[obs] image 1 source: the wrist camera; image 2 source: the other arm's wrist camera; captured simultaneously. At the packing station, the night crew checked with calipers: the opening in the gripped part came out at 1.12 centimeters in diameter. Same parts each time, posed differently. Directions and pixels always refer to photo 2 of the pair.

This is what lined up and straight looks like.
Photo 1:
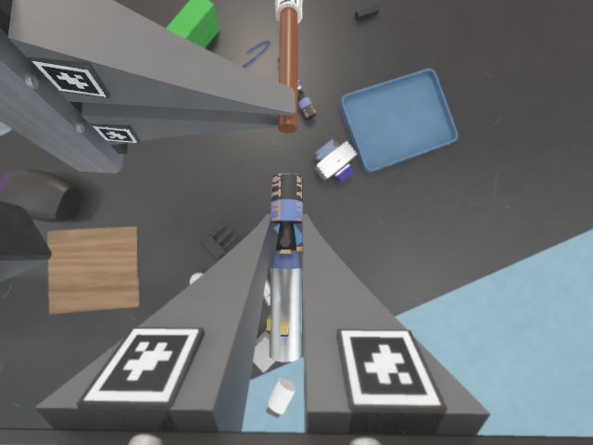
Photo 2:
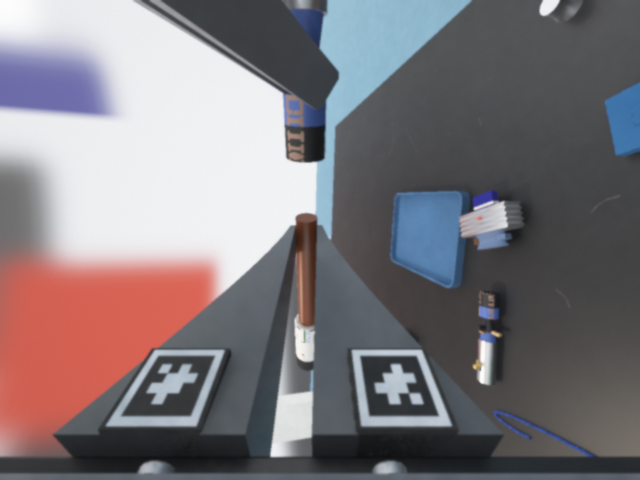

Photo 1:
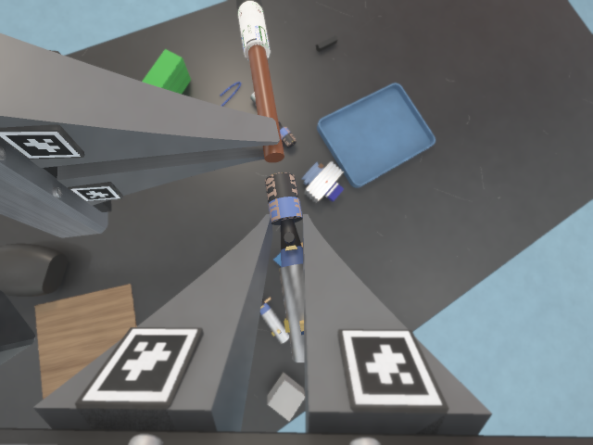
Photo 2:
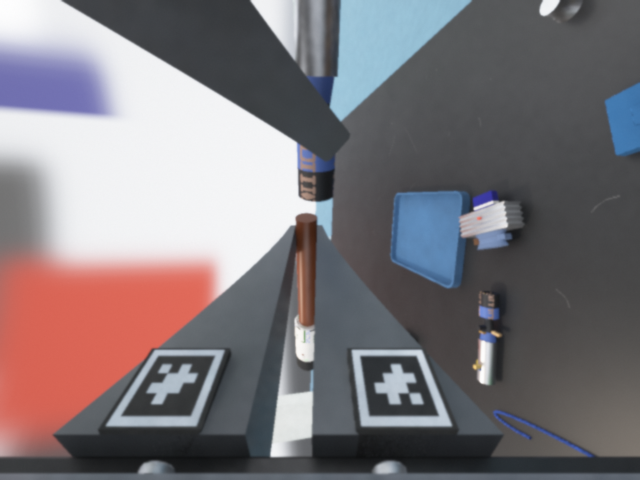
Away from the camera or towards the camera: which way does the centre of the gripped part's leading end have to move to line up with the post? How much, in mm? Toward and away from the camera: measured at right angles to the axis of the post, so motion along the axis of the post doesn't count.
Towards, 2.3 mm

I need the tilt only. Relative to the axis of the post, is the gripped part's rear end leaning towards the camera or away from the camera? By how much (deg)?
0.0°

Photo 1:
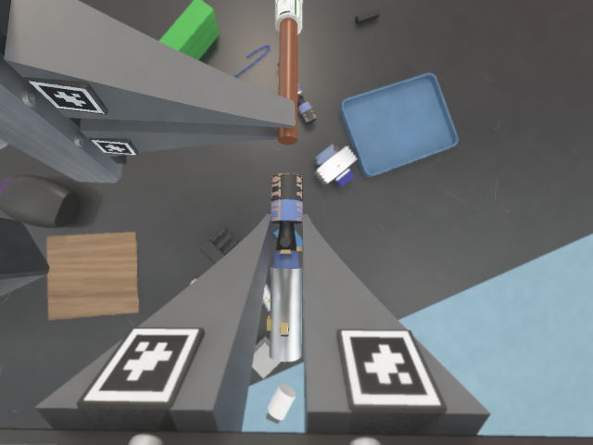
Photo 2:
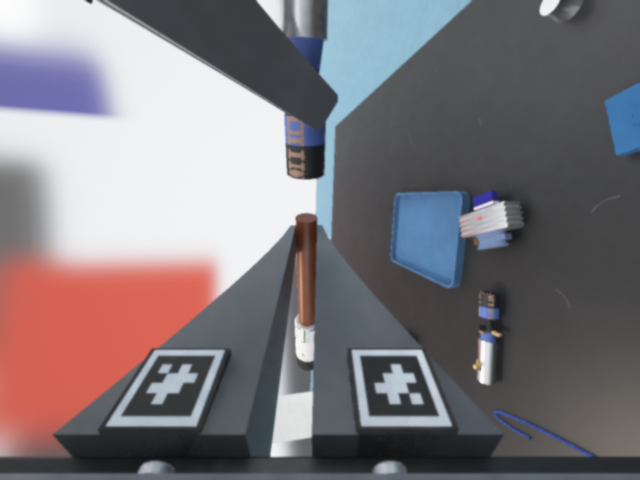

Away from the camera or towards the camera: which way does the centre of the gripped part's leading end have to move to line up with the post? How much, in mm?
0.0 mm

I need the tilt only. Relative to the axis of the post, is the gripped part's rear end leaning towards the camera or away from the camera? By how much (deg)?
Away, 0.1°

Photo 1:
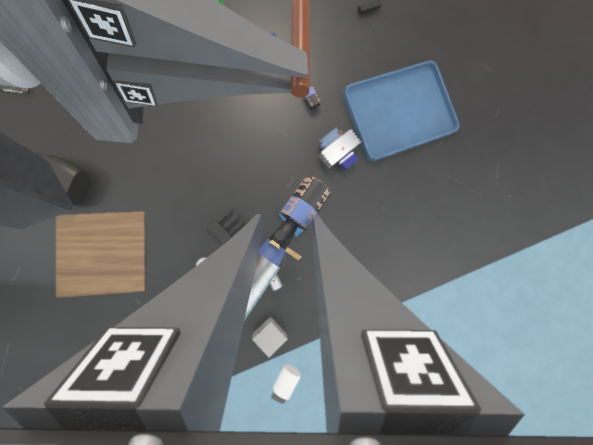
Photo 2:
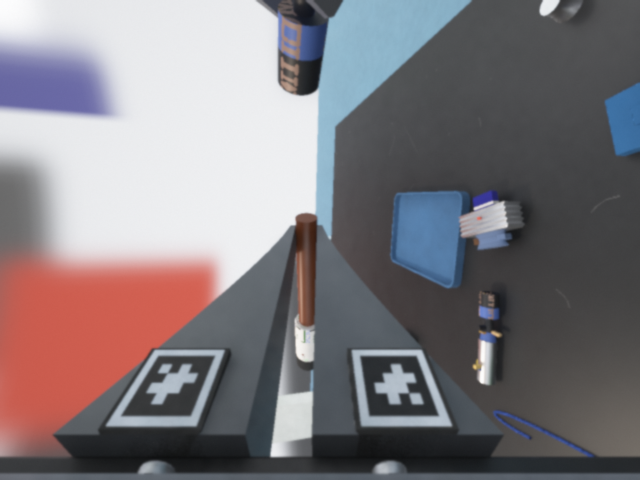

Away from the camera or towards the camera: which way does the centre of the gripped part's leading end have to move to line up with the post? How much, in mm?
Towards, 9.8 mm

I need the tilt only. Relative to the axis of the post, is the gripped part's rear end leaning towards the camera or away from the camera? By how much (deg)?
Towards, 33.4°
